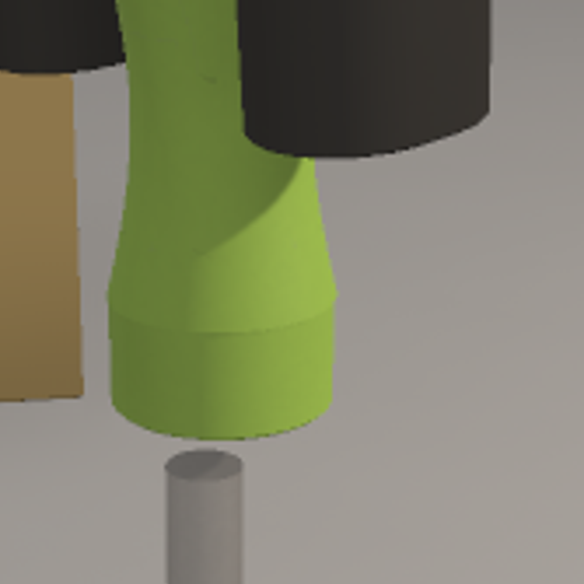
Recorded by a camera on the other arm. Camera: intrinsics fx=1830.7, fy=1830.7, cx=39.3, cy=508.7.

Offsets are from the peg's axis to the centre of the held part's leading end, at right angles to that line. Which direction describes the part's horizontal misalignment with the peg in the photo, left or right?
Right

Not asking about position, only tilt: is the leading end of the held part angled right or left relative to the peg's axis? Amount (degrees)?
0.0°

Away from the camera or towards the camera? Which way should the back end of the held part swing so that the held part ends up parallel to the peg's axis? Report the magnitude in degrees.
0.0°
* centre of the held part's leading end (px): (221, 398)
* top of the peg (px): (204, 465)
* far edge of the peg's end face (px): (204, 449)
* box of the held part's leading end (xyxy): [111, 359, 332, 442]
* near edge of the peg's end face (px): (204, 481)
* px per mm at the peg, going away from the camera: 5.4
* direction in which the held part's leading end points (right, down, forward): [0.04, 0.90, 0.43]
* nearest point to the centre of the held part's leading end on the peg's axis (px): (204, 408)
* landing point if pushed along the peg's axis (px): (221, 455)
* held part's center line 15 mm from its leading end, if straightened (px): (220, 205)
